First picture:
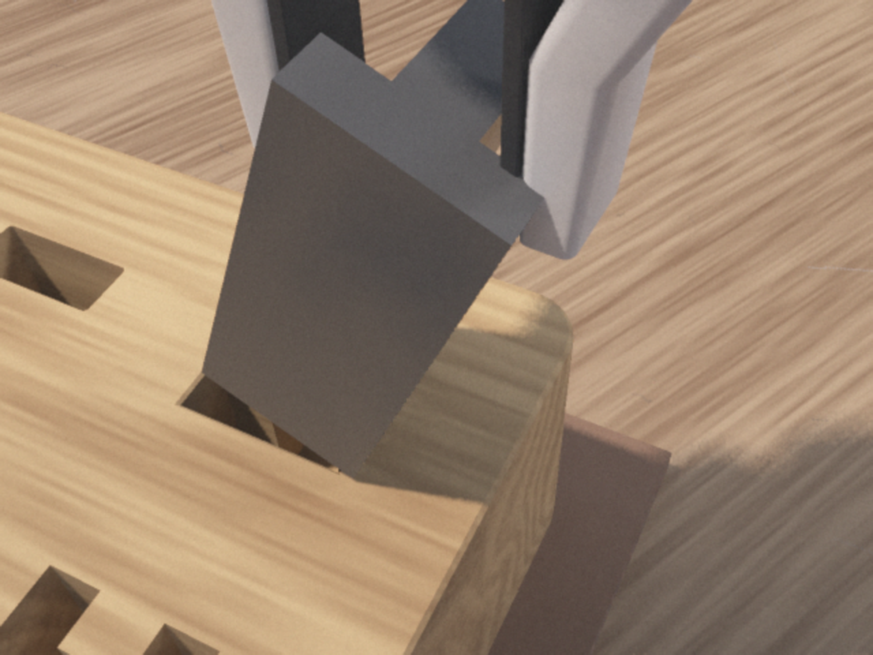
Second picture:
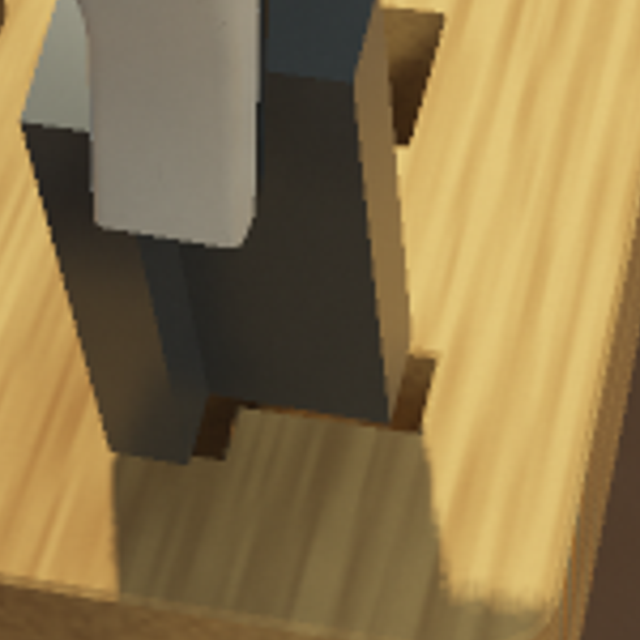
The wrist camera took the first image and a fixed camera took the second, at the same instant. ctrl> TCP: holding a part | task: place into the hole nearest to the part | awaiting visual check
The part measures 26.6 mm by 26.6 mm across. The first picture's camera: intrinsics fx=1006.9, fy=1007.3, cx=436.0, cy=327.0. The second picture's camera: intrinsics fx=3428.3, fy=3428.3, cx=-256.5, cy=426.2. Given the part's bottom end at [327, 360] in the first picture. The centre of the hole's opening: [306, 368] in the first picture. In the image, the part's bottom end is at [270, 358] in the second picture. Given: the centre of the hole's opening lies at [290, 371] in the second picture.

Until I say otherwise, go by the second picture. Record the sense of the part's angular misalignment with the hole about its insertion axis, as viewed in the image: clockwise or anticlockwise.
clockwise
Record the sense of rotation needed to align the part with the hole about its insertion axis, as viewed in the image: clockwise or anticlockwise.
anticlockwise
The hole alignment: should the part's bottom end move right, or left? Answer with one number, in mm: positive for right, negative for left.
2.1
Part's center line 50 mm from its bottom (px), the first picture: [422, 162]
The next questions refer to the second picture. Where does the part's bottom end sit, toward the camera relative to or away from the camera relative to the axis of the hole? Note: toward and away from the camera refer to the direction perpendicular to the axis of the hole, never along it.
Toward
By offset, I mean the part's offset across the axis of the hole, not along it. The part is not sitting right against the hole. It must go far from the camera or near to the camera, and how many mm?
Far from the camera, by 5.1 mm.
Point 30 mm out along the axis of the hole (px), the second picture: [299, 138]
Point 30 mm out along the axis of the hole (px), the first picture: [277, 231]
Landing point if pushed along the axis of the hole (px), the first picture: [332, 385]
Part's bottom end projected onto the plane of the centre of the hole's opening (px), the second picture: [268, 404]
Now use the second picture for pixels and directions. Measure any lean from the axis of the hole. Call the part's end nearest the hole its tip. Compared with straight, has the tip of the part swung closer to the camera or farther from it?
farther
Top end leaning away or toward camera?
toward
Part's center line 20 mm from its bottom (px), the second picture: [253, 260]
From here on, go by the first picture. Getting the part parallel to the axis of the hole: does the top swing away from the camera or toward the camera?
Away
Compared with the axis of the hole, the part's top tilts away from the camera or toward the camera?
Toward
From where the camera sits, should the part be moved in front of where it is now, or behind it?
behind
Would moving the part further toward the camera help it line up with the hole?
No
